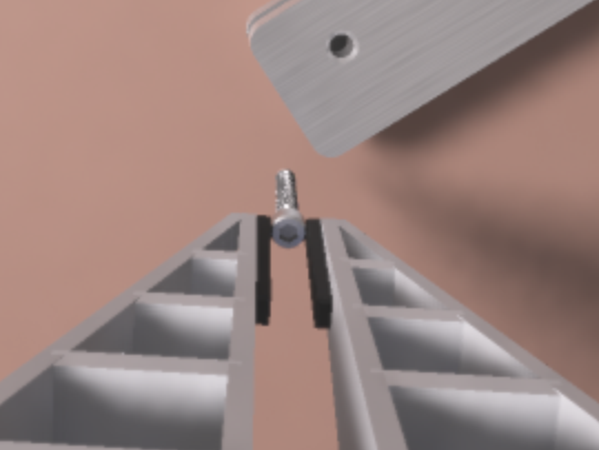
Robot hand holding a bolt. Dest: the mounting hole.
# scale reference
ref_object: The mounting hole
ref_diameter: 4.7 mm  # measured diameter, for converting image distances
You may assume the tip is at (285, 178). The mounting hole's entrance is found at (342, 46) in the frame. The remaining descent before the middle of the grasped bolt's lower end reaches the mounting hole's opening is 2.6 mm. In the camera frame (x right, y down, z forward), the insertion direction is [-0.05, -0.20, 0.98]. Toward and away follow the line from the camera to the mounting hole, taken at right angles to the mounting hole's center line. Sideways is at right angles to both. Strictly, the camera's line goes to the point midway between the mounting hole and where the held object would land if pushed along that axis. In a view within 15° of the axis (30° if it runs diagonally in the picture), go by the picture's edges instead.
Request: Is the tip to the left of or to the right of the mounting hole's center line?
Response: left

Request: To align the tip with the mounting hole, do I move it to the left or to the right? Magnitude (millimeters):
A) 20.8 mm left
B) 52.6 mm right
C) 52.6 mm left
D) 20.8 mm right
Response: D

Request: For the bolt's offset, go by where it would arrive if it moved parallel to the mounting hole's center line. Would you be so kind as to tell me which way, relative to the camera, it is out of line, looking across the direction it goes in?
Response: Away from the camera

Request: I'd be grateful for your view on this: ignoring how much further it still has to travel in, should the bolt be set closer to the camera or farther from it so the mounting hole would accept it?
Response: closer

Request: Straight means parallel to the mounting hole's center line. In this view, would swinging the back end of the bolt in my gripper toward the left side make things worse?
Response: Yes

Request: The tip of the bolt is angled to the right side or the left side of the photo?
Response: It is angled to the right side.
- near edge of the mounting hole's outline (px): (337, 35)
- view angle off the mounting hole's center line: 13°
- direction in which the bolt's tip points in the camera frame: [0.02, -0.26, 0.97]
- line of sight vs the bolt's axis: 23°
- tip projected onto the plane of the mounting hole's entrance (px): (284, 173)
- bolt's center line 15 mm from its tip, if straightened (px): (292, 206)
